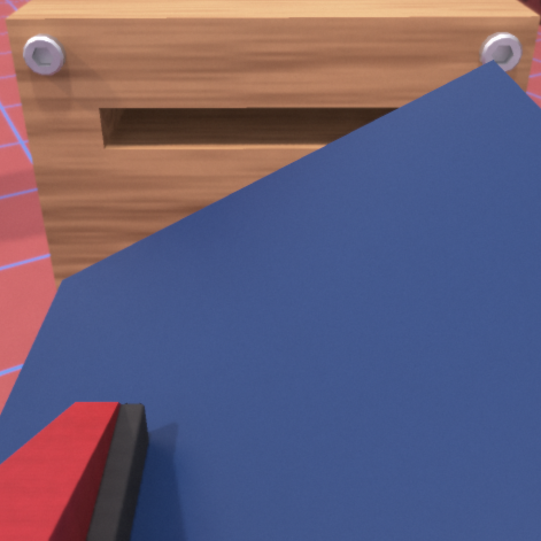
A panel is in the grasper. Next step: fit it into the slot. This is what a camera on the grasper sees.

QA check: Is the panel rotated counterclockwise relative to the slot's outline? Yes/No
Yes
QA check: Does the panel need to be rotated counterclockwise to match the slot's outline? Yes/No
No
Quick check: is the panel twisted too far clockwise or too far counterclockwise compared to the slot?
counterclockwise
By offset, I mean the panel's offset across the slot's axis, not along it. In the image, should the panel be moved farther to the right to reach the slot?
Yes
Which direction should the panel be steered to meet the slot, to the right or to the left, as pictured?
It should be steered to the right.
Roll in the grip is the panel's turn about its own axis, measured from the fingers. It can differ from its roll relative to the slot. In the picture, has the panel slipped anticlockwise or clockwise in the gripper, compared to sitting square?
anticlockwise
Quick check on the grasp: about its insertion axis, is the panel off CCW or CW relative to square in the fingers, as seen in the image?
CCW
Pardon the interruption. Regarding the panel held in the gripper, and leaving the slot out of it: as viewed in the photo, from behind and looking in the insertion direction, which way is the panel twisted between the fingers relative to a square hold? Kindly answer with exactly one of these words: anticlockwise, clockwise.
anticlockwise
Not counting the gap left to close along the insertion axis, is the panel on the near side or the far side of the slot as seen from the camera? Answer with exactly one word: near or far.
near
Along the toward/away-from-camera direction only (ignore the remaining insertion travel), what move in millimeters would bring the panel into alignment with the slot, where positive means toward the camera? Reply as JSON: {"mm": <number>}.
{"mm": -2}
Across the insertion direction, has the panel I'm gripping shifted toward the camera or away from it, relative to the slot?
It has shifted toward the camera.
